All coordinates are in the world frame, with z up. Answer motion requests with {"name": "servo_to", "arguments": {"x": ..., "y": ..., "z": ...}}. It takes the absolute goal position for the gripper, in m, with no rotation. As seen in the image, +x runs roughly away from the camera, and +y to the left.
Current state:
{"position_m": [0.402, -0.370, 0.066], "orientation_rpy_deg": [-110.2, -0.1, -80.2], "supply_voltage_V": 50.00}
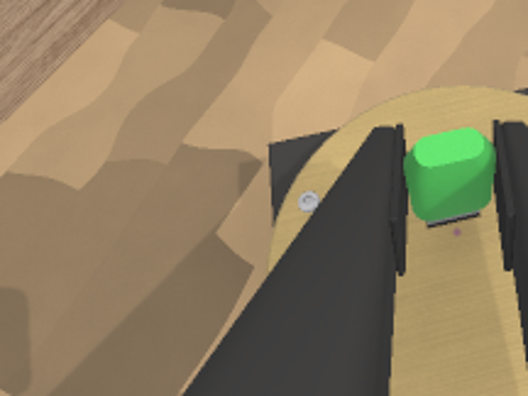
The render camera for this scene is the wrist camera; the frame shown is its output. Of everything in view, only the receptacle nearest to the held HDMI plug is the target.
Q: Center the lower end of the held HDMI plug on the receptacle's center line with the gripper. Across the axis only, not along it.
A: {"name": "servo_to", "arguments": {"x": 0.402, "y": -0.370, "z": 0.066}}
